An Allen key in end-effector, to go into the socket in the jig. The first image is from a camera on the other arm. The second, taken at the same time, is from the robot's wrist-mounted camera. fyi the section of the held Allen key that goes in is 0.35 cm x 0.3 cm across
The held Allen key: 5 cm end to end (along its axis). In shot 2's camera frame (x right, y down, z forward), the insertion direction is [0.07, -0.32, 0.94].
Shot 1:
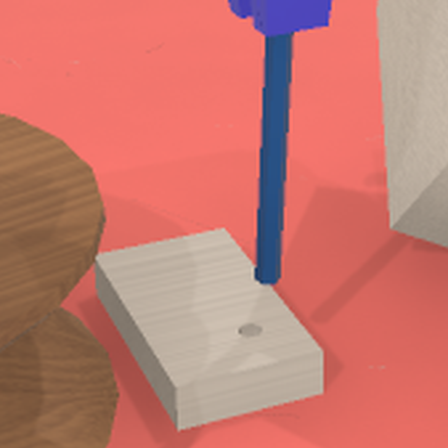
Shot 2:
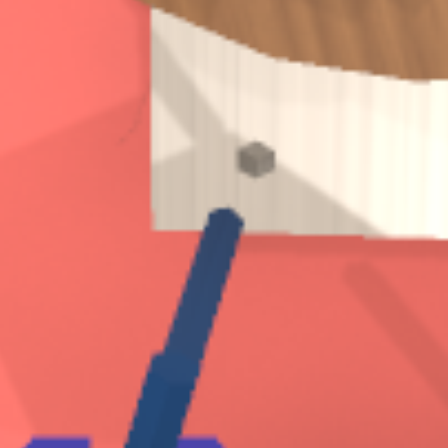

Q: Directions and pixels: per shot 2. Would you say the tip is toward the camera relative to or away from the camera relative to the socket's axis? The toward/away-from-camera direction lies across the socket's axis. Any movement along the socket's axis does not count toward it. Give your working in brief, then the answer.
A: Shot 2: tip at (225, 223), socket at (255, 159)
Shot 1: tip at (267, 279), socket at (250, 330)
Let g be the gap along the axis, d the offset away from shot 2's camera, and s the offset to the right in shot 2
s ≈ -1.9 mm
In shot 2 it looks 5.5 mm out along the axis: 0.42 g + 0.91 d + 0.01 s = 5.5
In shot 1 it looks 6.6 mm out along the axis: 0.85 g + 0.13 d + 0.51 s = 6.6
Solving: g = 8.6 mm, d = 2.1 mm
=> Away
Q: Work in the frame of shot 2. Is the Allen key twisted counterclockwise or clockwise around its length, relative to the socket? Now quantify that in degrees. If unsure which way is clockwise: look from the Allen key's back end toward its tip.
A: Clockwise, 15°
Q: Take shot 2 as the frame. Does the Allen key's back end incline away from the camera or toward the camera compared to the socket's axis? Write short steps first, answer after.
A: If it were straight, the Allen key would be seen about 27° from end-on
It's seen about 29° from end-on
Its back end leans 29 - 27 = 2° away from the camera, so its tip points toward the camera
=> Away
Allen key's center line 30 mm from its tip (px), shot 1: (277, 80)
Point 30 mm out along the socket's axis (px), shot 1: (244, 131)
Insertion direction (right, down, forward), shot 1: [-0.01, 0.90, 0.44]
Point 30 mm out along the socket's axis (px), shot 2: (235, 332)
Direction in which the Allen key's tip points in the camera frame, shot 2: [0.16, -0.35, 0.92]
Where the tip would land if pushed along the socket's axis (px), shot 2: (231, 178)
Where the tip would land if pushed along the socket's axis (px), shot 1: (268, 334)
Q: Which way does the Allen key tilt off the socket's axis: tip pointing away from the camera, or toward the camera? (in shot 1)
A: Away
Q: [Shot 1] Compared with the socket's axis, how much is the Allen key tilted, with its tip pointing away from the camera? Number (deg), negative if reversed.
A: 4
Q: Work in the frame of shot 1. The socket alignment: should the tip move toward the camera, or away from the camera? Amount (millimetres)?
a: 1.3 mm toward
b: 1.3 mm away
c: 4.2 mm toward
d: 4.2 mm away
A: b
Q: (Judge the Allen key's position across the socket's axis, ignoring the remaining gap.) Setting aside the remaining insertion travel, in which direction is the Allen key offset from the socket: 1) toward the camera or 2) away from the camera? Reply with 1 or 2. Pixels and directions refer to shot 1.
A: 1
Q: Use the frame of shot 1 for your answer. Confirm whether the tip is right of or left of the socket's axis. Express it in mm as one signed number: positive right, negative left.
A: 2.5
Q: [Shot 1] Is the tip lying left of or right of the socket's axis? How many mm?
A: Right, 2.5 mm
